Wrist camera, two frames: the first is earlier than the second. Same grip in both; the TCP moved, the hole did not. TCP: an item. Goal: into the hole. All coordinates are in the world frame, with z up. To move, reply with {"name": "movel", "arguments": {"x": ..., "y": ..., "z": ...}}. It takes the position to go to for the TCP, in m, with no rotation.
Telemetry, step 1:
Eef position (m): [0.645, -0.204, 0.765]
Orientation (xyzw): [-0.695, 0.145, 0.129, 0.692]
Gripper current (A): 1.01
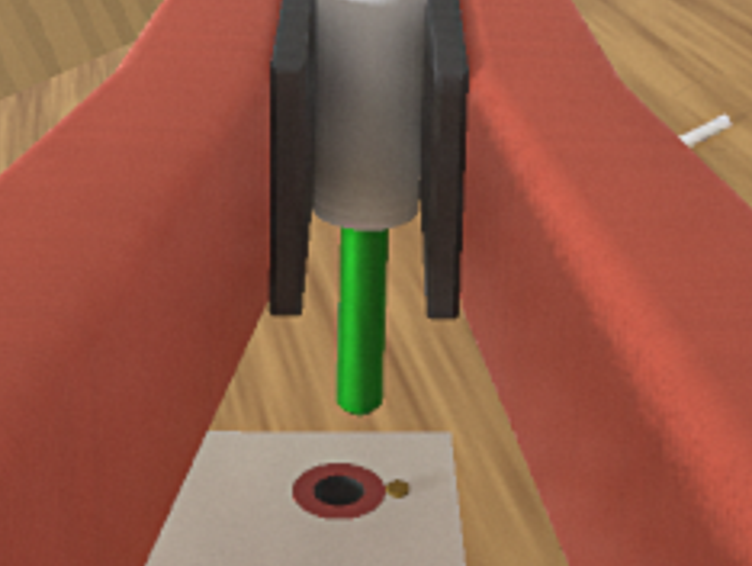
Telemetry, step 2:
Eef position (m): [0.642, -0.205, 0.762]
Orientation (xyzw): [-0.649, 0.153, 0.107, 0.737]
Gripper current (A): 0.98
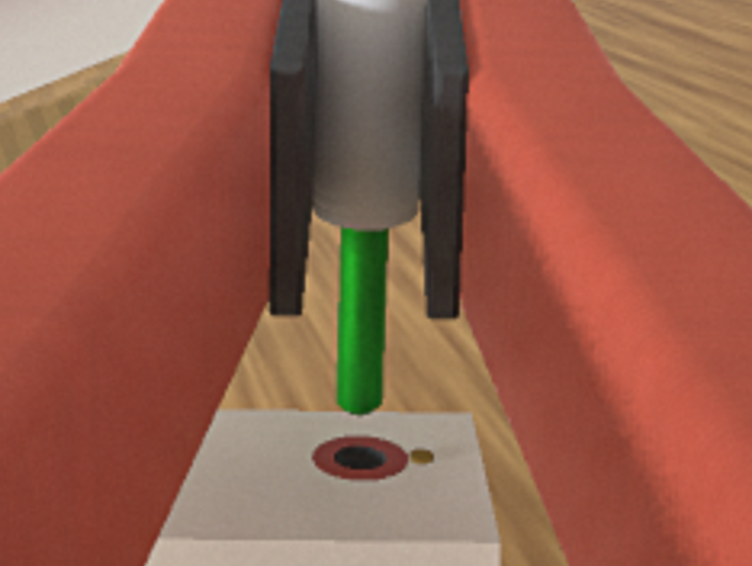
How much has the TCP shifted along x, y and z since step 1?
[-0.003, -0.001, -0.003]

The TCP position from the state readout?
[0.642, -0.205, 0.762]
